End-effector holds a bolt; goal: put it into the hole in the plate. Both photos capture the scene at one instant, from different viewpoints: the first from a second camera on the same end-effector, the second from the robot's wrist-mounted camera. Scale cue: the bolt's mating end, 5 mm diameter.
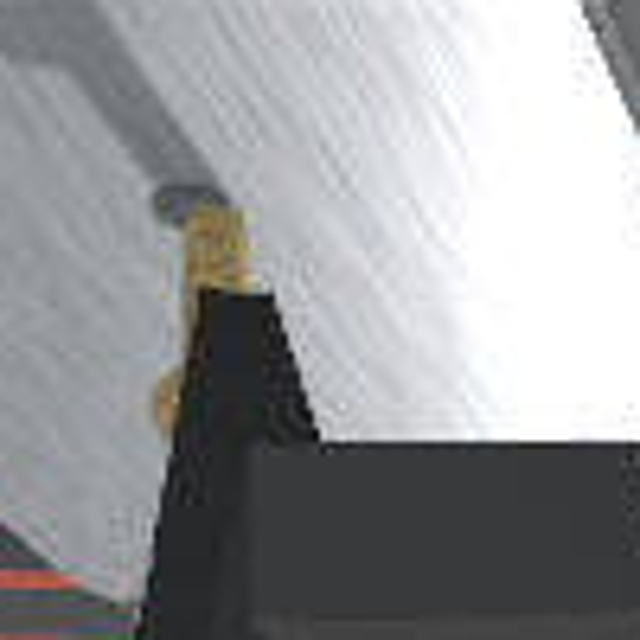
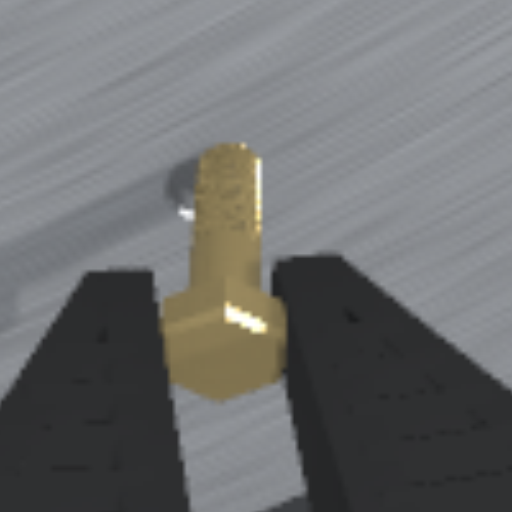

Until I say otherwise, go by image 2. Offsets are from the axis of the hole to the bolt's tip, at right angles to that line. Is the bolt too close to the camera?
Yes.
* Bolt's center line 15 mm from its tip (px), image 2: (224, 297)
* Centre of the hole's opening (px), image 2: (205, 187)
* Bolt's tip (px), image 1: (214, 226)
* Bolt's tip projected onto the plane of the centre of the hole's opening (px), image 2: (228, 163)
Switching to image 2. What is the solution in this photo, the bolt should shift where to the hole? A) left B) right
A
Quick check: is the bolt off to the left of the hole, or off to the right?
It's off to the right.
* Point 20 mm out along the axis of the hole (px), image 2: (242, 367)
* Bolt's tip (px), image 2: (229, 167)
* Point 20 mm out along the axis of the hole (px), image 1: (183, 422)
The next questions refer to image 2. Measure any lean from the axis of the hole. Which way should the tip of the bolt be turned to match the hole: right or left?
Left
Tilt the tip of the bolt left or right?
Left
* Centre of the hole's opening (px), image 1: (188, 206)
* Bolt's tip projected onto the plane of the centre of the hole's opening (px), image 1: (214, 221)
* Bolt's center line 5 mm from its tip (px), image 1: (215, 270)
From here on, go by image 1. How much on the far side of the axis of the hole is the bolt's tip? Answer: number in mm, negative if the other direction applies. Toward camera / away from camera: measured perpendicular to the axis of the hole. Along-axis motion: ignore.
+2
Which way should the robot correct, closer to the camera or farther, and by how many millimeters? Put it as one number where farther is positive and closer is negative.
-2 mm
